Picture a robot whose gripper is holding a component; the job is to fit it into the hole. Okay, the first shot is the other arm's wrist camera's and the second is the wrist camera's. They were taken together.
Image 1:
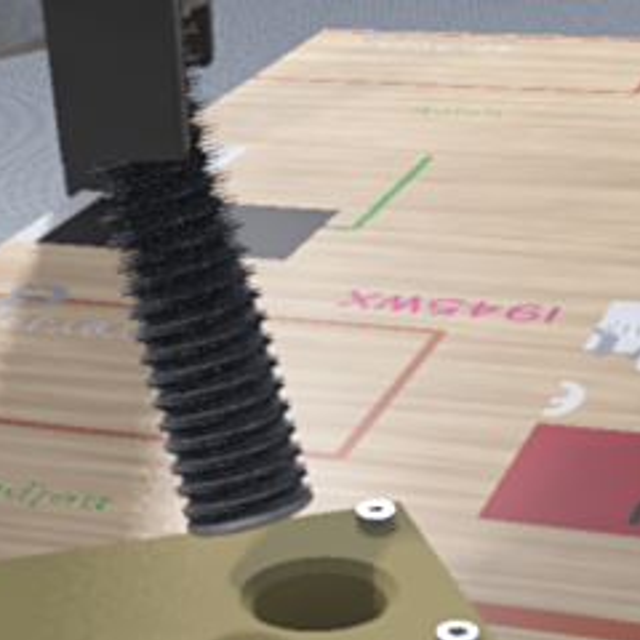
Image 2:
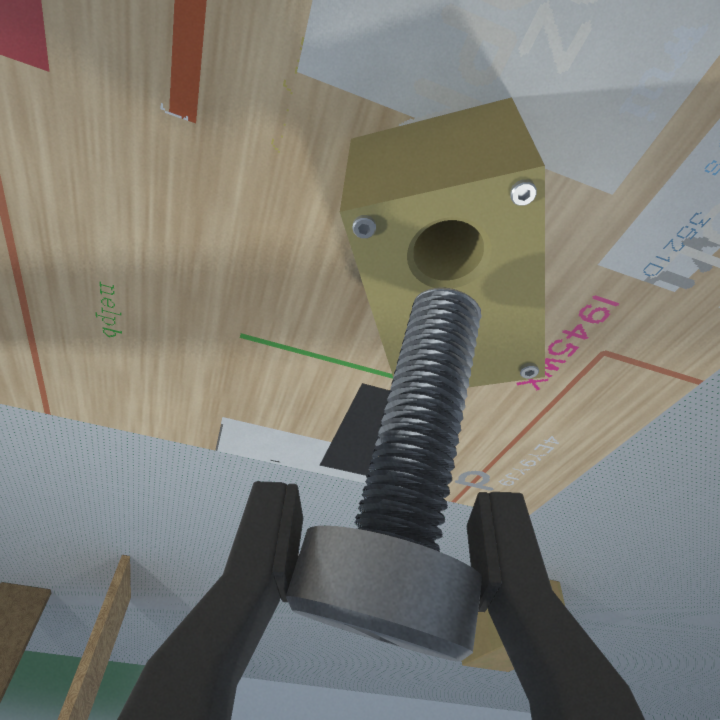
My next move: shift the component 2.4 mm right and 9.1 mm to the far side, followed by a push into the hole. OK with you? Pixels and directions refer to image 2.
Not yet. That move goes the wrong way. Swing the component's rear end 15 degrees right and 10 degrees to the near side, pivoting on its tip. Move the component 2.4 mm right and 9.1 mm to the near side. Then guide it straight in.
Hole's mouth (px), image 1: [319, 593]
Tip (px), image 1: [251, 516]
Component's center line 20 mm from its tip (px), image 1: [215, 381]
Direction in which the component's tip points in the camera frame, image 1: [0.25, 0.90, 0.35]
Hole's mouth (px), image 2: [448, 255]
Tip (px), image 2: [446, 309]
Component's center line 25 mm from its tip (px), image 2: [430, 384]
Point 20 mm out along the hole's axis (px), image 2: [454, 299]
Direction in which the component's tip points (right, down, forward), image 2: [0.26, -0.83, 0.50]
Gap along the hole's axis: 12.7 mm
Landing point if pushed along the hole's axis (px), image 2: [443, 282]
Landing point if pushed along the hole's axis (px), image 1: [256, 593]
